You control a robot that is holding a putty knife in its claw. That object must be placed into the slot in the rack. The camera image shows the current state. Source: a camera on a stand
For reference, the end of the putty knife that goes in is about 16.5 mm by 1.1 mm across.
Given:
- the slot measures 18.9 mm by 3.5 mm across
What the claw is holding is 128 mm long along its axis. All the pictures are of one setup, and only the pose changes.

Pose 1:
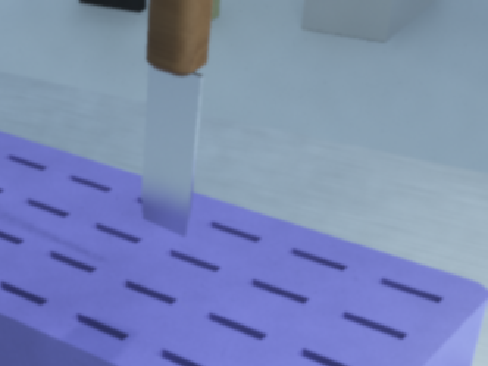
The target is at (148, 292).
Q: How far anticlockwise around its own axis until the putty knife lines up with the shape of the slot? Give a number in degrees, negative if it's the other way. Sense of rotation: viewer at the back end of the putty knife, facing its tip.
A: 1

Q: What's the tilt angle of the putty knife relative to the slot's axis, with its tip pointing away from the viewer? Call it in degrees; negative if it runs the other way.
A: 5

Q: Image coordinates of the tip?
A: (163, 227)

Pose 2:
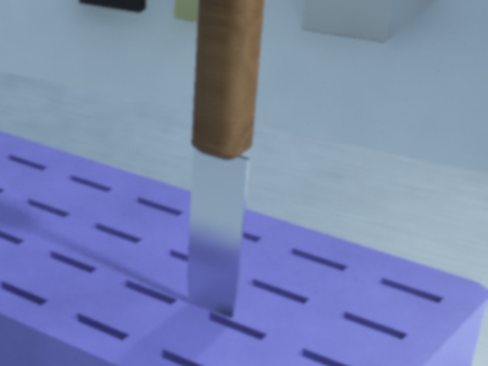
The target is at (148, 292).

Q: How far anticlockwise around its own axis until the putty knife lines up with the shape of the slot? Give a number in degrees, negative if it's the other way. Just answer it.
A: 1

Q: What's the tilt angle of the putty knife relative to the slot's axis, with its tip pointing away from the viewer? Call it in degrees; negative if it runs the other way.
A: 0

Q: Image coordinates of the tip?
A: (210, 309)

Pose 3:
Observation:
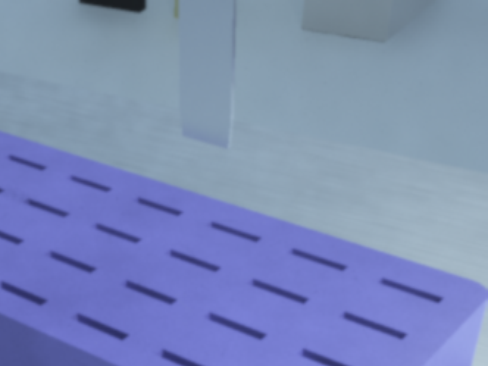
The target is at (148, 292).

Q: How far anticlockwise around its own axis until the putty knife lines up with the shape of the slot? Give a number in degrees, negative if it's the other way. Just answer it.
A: 0

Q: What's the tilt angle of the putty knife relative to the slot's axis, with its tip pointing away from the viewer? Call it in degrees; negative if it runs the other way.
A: 4

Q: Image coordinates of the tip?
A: (205, 142)
